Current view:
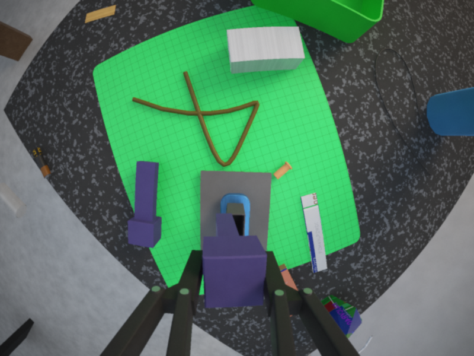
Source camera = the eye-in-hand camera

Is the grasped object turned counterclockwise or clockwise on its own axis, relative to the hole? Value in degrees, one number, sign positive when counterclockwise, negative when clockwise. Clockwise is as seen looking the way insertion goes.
1
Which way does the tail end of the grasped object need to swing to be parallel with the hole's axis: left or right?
Left
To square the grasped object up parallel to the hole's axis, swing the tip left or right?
Right
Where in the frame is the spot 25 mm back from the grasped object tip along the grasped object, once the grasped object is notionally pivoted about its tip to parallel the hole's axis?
(222, 234)
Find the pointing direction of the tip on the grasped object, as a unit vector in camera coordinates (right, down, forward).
[-0.10, -0.14, 0.98]
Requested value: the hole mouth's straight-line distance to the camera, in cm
24.1 cm
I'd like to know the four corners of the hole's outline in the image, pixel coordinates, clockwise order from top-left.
(226, 214), (244, 215), (243, 240), (226, 239)
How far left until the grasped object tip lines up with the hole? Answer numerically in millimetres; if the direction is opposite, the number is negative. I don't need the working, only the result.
-11.5
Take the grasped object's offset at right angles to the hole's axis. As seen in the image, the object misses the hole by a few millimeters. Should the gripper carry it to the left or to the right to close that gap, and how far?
To the right, 11.5 mm
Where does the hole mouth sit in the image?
(235, 227)
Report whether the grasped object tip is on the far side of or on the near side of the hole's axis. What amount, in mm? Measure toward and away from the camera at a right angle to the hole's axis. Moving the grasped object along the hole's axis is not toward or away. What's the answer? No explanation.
4.3 mm to the near side
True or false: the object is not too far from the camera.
True
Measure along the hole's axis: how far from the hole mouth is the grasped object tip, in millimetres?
Can't tell exactly at this size: roughly 0 to 20 mm. A closer look would settle it.
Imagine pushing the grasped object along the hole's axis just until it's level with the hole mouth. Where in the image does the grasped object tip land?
(223, 223)
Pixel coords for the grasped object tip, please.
(223, 225)
